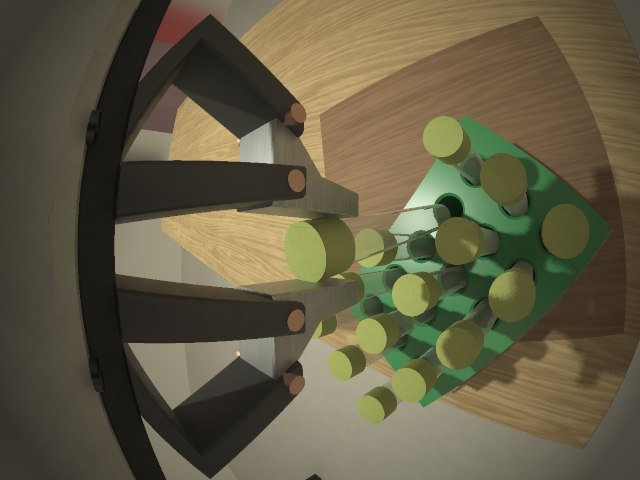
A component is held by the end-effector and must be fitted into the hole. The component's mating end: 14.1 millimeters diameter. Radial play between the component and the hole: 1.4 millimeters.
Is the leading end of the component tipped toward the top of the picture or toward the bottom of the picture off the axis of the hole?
Up
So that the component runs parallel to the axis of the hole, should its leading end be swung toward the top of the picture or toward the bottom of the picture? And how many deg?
Down, 10°
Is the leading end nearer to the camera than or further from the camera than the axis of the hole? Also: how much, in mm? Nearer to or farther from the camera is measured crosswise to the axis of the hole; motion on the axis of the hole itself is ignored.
Further, 2.4 mm
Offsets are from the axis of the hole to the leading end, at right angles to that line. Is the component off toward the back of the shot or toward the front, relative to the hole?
Toward the back
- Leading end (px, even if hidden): [439, 216]
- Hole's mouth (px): [448, 209]
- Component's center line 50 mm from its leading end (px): [397, 227]
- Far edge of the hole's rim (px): [435, 206]
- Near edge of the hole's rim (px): [461, 213]
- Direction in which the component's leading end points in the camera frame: [0.72, -0.17, 0.68]
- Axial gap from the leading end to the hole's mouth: 5.3 mm
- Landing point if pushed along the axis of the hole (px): [442, 216]
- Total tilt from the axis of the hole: 10°
